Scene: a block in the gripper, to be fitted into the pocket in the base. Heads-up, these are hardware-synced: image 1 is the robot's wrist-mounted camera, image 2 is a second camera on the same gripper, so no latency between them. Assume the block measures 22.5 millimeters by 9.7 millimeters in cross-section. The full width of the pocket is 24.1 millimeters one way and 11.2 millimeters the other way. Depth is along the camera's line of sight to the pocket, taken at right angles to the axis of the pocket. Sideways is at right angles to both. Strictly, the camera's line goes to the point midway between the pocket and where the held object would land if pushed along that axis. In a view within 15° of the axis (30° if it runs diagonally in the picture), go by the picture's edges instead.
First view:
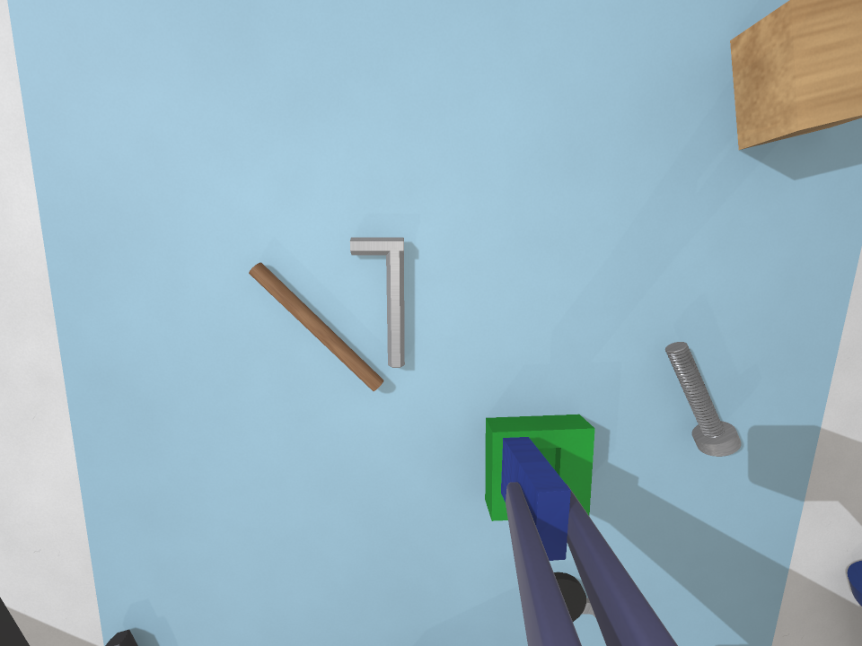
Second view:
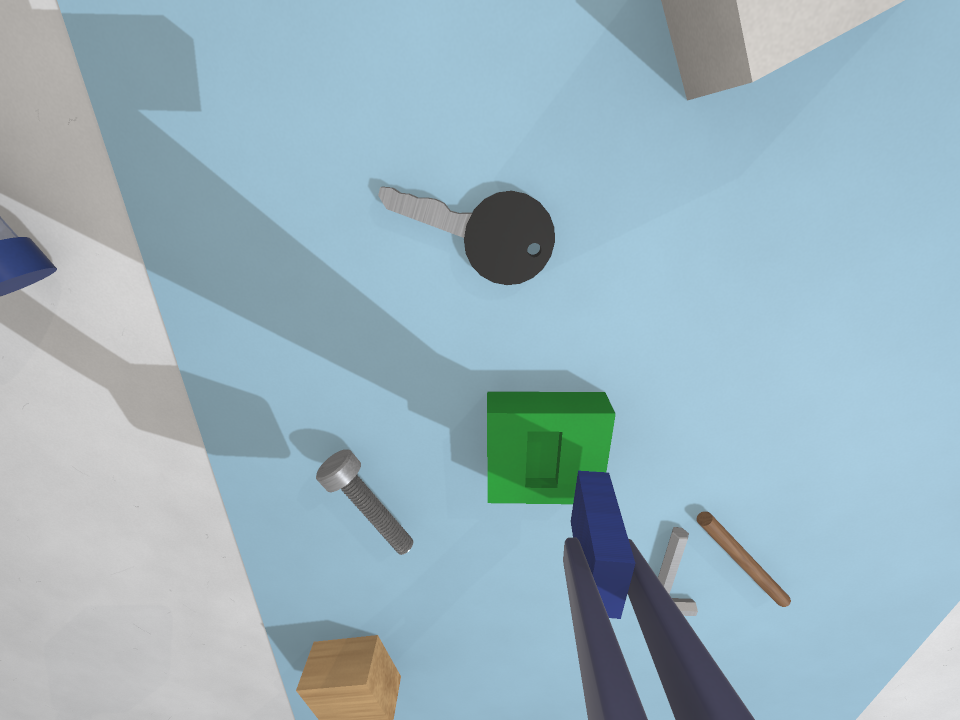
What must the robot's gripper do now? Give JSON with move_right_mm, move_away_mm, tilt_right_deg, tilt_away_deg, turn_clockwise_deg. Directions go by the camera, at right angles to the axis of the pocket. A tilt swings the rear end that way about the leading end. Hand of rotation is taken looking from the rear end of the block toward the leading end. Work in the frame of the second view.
{"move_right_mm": -12.0, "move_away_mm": -12.9, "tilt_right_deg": 3, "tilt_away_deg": 1, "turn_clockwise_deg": -1}
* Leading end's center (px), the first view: (514, 465)
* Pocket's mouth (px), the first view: (545, 476)
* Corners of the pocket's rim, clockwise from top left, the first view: (532, 448), (561, 447), (558, 502), (531, 503)
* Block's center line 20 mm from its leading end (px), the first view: (535, 498)
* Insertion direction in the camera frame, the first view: [-0.04, -0.17, 0.98]
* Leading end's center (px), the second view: (589, 497)
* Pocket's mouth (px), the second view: (543, 460)
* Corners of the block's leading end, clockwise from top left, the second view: (578, 470), (609, 472), (599, 523), (570, 521)
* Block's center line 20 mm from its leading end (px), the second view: (599, 549)
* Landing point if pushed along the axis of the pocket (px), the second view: (584, 482)
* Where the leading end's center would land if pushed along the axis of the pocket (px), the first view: (509, 455)
